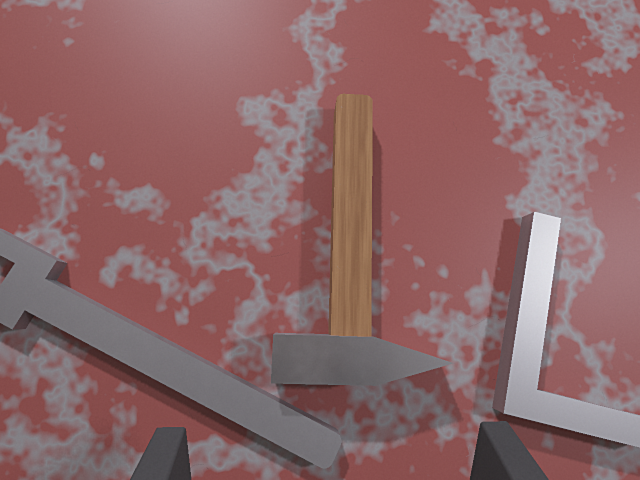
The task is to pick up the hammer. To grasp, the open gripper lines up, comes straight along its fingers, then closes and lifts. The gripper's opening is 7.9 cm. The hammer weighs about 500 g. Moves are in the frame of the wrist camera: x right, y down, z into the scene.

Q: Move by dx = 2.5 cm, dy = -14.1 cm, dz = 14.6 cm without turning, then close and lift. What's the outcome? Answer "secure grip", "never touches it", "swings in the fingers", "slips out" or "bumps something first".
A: never touches it

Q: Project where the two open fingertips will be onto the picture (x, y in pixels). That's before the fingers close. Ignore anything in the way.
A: (303, 108) and (428, 110)

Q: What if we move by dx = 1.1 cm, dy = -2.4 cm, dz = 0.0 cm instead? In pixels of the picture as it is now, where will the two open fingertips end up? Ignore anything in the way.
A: (229, 371) and (513, 368)

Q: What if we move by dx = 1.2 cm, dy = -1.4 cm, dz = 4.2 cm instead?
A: (256, 362) and (465, 360)

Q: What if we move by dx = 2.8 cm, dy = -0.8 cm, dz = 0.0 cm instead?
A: (293, 427) and (575, 422)
